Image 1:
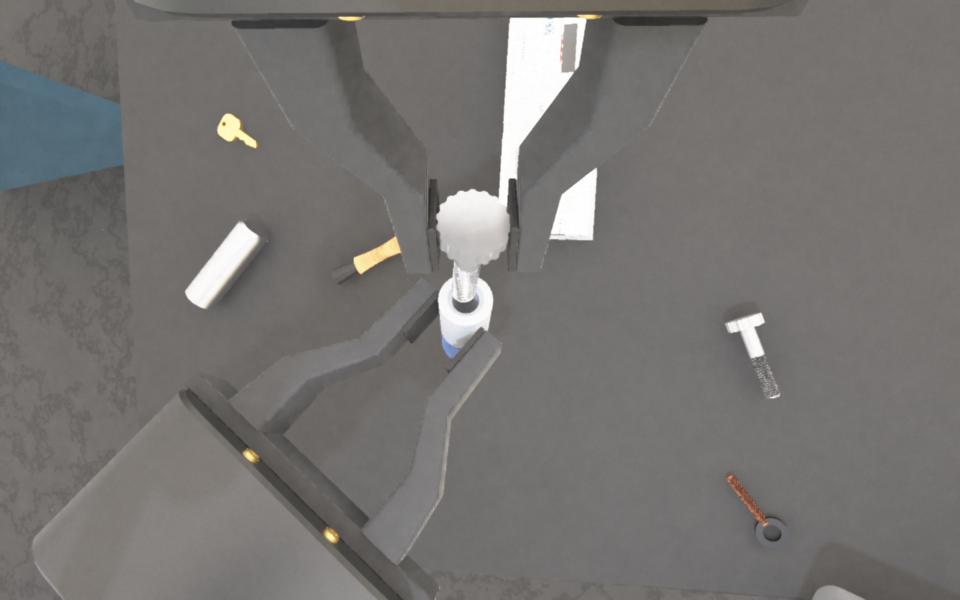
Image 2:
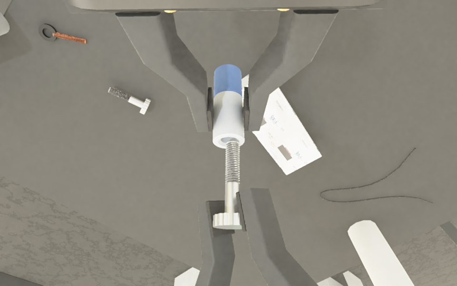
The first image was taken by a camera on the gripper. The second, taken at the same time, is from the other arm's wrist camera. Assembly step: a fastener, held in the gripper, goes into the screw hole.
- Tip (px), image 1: [463, 291]
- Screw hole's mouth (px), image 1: [465, 299]
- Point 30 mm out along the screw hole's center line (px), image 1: [467, 260]
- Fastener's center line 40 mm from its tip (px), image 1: [472, 232]
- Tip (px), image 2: [232, 143]
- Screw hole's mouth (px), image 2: [228, 142]
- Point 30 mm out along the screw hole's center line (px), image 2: [229, 194]
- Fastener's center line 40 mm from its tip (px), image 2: [232, 215]
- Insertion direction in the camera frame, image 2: [-0.01, -0.89, 0.46]
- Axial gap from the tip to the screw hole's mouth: 0.3 mm
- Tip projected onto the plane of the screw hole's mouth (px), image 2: [232, 143]
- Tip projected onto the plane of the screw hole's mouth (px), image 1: [463, 291]
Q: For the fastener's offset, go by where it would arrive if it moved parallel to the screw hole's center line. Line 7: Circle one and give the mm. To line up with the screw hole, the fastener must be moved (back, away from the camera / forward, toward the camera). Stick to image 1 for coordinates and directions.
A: Forward, toward the camera, 2.5 mm
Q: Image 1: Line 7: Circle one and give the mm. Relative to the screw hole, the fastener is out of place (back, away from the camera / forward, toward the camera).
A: Back, away from the camera, 2.5 mm
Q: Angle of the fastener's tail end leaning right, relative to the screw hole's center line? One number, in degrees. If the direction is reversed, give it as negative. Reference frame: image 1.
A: +3
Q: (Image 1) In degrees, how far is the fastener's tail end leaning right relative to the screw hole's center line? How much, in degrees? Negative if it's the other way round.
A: +3
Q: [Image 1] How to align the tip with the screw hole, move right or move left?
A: Right
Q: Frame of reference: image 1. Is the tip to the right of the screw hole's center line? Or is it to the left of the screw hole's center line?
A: Left
